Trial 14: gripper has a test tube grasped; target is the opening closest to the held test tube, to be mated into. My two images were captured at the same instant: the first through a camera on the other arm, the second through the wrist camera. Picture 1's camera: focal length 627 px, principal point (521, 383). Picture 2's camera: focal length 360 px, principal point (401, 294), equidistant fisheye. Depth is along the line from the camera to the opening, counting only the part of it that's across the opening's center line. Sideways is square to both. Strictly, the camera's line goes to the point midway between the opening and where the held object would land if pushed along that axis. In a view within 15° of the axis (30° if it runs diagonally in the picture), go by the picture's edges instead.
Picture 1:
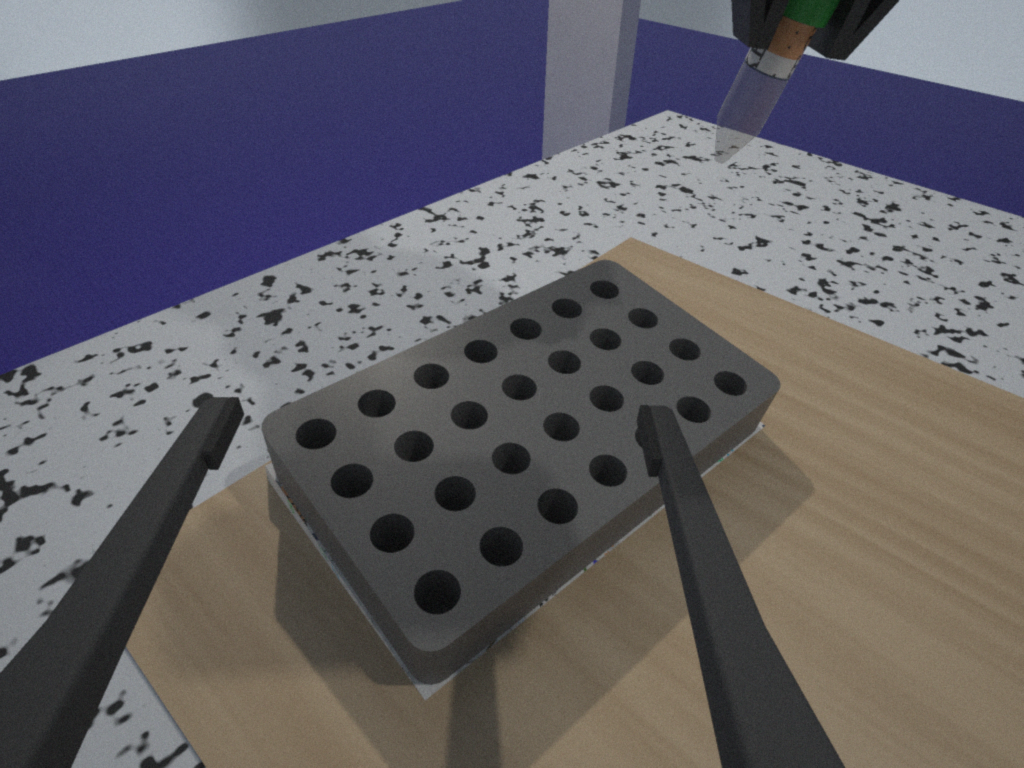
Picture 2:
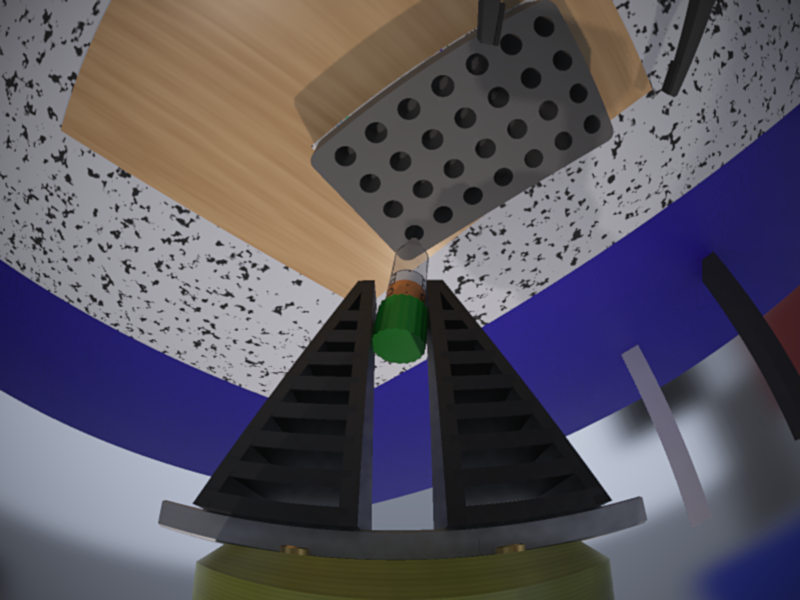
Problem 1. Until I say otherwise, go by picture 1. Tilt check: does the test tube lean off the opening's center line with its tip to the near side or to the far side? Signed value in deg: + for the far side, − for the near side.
-5
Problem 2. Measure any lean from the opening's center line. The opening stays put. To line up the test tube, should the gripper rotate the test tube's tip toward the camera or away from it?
Rotate the tip 5° away from the camera.
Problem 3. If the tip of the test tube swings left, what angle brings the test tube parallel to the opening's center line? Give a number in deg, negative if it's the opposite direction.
-8
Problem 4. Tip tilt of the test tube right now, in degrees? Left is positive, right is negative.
+8°
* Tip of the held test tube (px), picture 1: (719, 160)
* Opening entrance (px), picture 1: (647, 372)
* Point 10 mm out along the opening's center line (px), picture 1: (654, 352)
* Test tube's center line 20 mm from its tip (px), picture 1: (758, 86)
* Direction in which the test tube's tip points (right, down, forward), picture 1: [-0.26, 0.68, 0.69]
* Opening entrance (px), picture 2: (400, 161)
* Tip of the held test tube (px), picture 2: (414, 241)
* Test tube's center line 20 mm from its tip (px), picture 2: (409, 276)
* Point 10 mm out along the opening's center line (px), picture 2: (401, 168)
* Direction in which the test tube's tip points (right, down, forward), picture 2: [0.11, -0.67, 0.74]
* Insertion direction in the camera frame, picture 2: [-0.05, -0.66, 0.75]
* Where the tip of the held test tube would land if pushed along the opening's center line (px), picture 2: (402, 161)
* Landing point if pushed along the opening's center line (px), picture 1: (645, 372)
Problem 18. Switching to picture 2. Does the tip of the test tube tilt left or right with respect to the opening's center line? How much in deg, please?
10 deg right
